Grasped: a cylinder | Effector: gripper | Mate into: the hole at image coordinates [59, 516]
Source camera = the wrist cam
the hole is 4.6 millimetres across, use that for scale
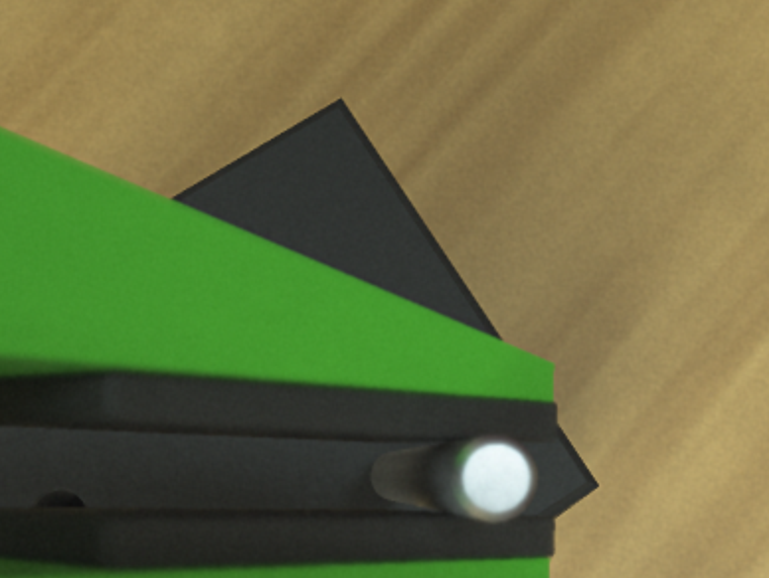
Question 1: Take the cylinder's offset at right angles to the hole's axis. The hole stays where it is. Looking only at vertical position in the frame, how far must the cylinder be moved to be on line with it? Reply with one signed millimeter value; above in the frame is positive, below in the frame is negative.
-3.5 mm
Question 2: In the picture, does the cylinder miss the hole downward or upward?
It misses upward in the picture.
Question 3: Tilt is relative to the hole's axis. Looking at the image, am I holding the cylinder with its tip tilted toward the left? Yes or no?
Yes
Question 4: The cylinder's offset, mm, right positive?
29.2 mm
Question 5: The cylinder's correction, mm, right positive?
-29.2 mm
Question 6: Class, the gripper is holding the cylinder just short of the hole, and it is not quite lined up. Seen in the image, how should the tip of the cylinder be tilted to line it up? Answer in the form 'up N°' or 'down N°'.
down 8°
